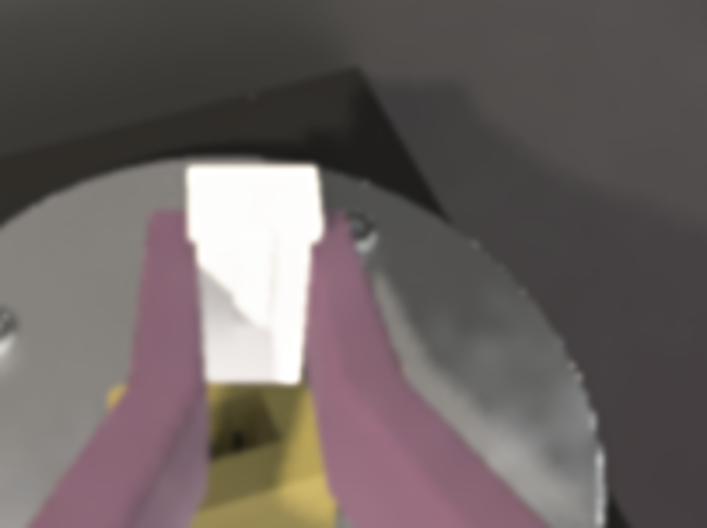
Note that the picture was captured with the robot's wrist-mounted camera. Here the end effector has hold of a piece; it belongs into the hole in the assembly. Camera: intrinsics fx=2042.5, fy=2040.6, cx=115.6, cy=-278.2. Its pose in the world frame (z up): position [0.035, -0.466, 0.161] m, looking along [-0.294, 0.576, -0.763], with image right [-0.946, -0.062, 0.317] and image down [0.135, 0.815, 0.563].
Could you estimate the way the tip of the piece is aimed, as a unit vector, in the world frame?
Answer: [-0.07, 1.00, 0.00]
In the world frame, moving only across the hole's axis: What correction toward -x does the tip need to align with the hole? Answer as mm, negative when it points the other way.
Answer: -1.4
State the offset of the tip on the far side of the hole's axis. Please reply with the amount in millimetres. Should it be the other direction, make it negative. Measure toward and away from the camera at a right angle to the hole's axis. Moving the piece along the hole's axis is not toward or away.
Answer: 0.2
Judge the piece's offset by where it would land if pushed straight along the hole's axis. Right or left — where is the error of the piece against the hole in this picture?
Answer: Right
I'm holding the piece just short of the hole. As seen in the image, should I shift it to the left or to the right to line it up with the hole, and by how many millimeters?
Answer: To the left, 1.5 mm
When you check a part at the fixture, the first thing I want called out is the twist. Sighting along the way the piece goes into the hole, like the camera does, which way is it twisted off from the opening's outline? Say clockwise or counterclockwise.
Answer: clockwise
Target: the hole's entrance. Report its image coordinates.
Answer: [223, 428]
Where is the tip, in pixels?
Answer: [243, 357]
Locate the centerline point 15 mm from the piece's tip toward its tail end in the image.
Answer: [250, 247]
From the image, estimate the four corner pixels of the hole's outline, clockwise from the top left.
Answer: [165, 416], [259, 388], [282, 440], [187, 469]
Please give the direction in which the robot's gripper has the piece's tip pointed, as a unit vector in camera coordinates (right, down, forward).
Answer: [0.00, 0.80, 0.59]
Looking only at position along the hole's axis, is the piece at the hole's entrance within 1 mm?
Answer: no
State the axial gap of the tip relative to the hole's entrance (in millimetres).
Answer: 10.4
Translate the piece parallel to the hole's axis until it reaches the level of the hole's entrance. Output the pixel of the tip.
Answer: [239, 427]
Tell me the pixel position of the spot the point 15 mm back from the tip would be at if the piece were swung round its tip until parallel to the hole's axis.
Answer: [250, 247]
